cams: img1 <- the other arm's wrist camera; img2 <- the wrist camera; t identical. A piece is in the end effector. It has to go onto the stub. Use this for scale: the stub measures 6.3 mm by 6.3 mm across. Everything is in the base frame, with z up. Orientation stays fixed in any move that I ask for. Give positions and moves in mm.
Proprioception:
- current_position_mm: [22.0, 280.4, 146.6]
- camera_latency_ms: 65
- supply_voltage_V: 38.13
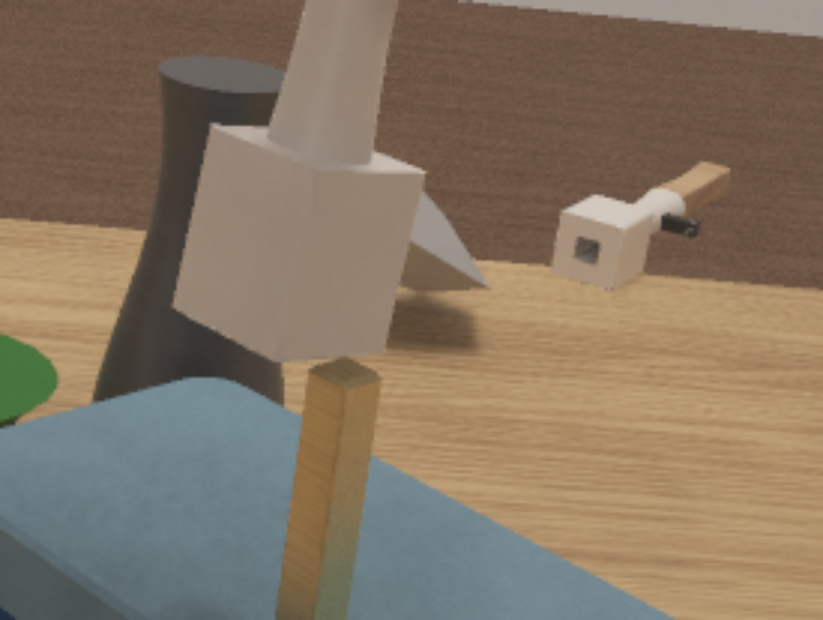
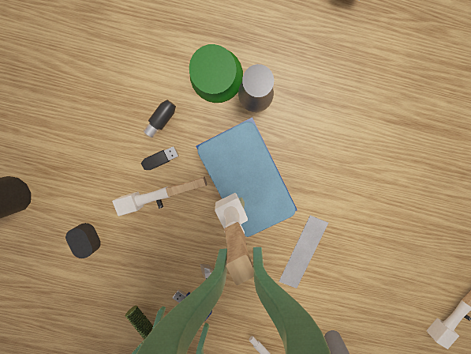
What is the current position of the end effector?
[22.0, 280.4, 146.6]
